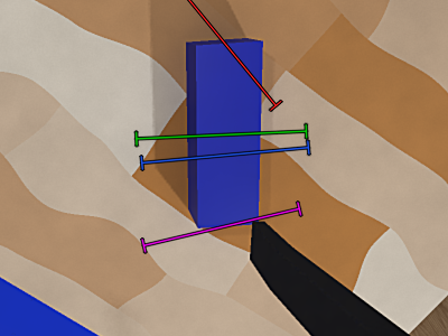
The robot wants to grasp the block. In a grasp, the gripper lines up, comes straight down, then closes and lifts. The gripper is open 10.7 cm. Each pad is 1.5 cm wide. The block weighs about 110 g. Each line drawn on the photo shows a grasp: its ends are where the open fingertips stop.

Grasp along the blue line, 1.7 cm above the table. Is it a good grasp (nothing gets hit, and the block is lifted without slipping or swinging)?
Yes.
